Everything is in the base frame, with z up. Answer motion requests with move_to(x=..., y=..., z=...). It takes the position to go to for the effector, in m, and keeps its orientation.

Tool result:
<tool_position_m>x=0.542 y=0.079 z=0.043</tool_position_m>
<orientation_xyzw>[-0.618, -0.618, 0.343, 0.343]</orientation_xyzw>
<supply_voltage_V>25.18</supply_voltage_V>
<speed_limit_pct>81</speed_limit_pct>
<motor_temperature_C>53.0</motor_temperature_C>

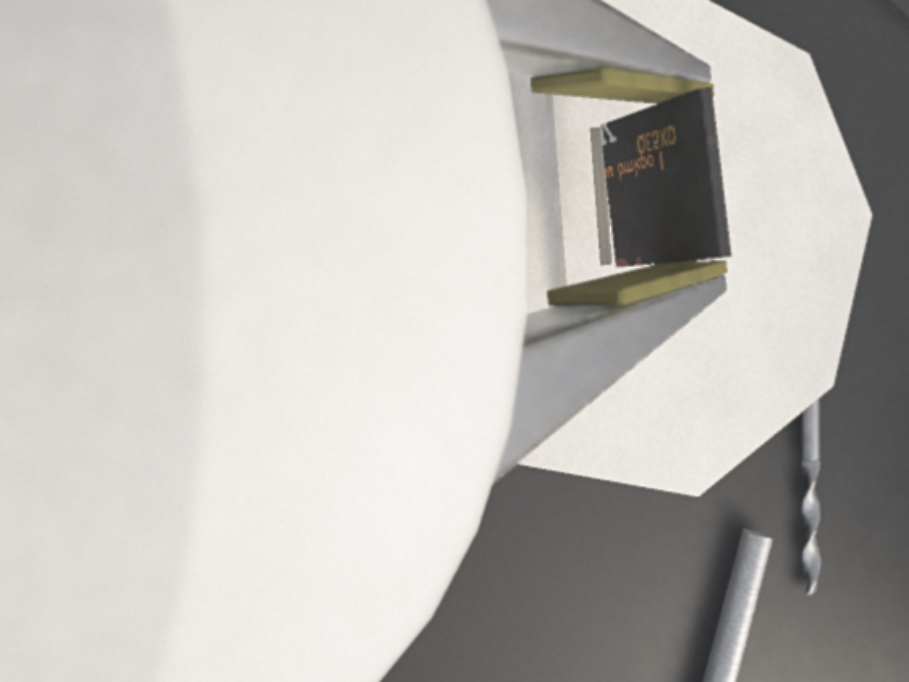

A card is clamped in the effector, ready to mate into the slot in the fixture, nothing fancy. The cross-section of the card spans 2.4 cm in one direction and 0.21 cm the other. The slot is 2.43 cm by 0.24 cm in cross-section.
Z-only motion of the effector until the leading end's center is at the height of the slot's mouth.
move_to(x=0.542, y=0.079, z=0.035)
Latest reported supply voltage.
25.18 V
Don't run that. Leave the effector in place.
move_to(x=0.542, y=0.079, z=0.043)
